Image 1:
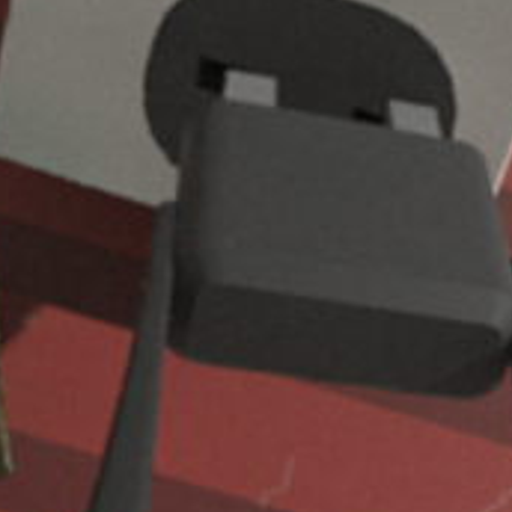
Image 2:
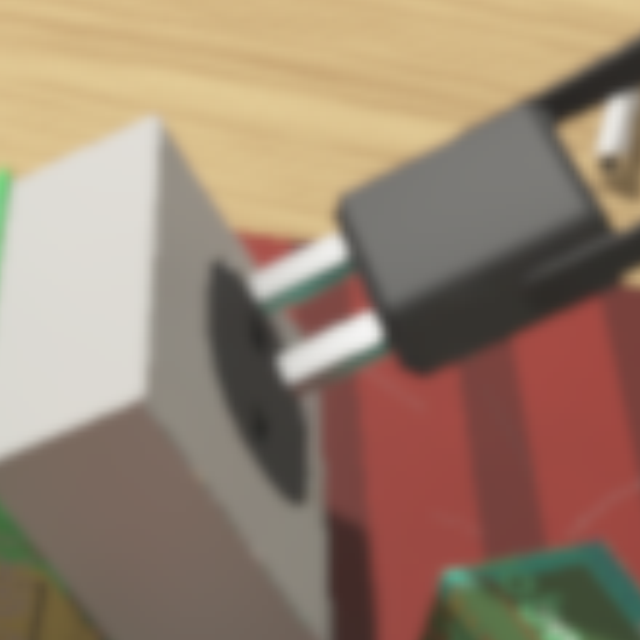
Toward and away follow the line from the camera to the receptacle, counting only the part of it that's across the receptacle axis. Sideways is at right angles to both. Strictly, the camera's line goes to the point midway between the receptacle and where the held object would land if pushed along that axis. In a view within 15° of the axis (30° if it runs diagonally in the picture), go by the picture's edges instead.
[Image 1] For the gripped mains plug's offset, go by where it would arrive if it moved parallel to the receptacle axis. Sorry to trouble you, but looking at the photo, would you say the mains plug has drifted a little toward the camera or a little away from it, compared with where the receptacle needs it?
toward
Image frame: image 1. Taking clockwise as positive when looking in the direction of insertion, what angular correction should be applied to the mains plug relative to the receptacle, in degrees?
4°
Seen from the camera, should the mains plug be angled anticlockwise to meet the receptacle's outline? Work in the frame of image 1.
No
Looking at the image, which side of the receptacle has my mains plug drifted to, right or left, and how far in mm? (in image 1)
Right, 3.7 mm
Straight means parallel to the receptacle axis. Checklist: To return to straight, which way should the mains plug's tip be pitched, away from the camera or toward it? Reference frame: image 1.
The tip should be pitched 3° away from the camera.
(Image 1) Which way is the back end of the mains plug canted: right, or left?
It's canted right.
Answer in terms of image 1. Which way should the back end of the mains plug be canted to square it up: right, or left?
It should be canted left.
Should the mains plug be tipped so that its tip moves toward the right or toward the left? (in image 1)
Its tip should move toward the right.
